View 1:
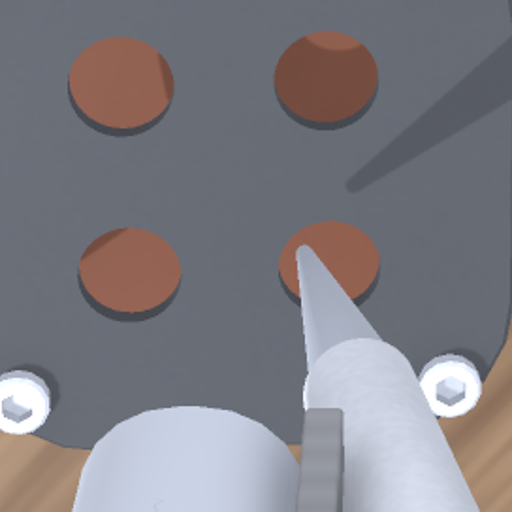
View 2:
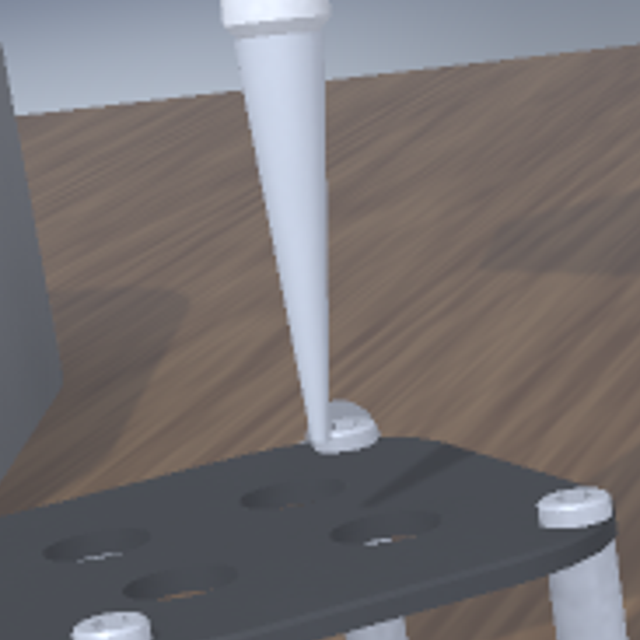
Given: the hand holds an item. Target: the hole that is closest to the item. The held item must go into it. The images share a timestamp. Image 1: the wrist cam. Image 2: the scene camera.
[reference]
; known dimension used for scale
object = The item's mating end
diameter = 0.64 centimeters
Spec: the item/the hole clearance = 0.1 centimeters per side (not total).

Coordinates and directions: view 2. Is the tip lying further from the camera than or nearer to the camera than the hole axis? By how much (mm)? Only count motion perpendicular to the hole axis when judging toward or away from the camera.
3.1 mm further
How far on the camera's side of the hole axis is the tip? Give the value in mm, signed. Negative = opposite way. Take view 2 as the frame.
-3.1
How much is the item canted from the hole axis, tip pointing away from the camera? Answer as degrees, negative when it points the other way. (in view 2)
-8
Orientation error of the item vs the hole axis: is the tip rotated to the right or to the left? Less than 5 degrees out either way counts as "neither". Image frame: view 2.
neither
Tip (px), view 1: (304, 252)
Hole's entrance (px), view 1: (329, 268)
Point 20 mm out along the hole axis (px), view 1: (339, 383)
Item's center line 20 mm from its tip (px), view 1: (339, 341)
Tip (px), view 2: (321, 441)
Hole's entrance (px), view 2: (386, 527)
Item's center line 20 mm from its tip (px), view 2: (291, 161)
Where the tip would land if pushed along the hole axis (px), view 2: (334, 524)
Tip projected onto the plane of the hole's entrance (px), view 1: (302, 220)
